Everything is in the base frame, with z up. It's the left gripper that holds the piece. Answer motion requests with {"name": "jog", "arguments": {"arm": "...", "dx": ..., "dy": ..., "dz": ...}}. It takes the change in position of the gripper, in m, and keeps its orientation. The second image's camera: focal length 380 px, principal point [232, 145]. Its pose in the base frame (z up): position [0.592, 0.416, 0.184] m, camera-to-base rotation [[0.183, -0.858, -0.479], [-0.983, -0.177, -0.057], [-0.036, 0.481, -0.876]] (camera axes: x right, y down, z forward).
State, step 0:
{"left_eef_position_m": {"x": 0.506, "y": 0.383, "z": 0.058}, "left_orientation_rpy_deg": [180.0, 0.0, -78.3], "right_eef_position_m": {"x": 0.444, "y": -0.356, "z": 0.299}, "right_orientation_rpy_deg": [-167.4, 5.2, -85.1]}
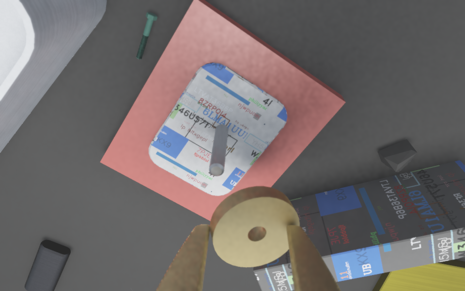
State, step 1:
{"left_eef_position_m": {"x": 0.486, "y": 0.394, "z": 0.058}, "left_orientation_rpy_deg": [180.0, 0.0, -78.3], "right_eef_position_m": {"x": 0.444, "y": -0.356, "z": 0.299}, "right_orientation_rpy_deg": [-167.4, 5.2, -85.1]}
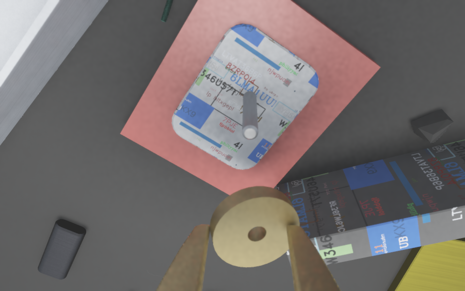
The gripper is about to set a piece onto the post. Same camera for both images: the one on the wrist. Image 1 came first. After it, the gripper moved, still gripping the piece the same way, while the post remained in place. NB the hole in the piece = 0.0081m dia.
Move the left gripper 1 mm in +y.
{"name": "jog", "arguments": {"arm": "left", "dx": 0.000, "dy": 0.001, "dz": 0.000}}
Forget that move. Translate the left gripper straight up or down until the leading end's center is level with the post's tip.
{"name": "jog", "arguments": {"arm": "left", "dx": 0.000, "dy": 0.000, "dz": -0.007}}
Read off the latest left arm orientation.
[180.0, 0.0, -78.3]
